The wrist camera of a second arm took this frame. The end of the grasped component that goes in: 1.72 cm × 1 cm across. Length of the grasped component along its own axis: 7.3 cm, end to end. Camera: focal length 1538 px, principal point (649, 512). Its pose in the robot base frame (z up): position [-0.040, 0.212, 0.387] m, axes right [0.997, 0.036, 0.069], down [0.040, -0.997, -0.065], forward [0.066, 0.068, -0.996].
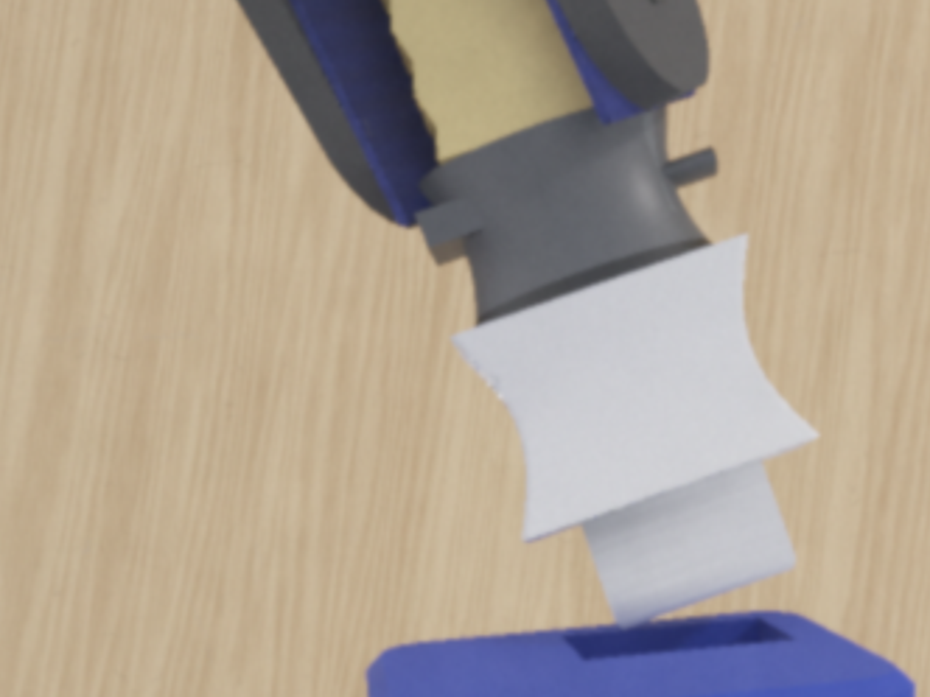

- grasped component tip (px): (705, 597)
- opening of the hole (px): (676, 637)
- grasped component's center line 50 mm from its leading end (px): (525, 94)
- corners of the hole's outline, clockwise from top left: (561, 635), (759, 617), (797, 639), (583, 660)
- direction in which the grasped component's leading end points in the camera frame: [0.34, 0.94, -0.02]
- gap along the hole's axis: 0.31 cm
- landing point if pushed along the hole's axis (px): (706, 630)

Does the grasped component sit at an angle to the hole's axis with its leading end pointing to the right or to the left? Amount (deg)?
right, 17°

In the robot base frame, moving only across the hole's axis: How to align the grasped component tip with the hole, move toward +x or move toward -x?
-x

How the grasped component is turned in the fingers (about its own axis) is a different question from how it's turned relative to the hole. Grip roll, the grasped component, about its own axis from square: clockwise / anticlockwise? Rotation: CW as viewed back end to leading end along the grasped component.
anticlockwise

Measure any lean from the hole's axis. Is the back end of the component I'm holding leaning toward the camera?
No.

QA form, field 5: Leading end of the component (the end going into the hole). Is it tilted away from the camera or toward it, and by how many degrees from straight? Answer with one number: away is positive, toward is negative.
-7°

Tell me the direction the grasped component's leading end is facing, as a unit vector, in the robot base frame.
[0.37, -0.93, -0.02]

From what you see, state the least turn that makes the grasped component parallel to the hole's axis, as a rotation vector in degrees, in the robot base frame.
[8, 4, -16]

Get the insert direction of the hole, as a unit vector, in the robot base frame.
[0.10, -0.98, -0.17]

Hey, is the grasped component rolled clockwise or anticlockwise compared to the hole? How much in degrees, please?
clockwise, 9°

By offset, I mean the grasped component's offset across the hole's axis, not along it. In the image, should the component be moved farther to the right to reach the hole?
No
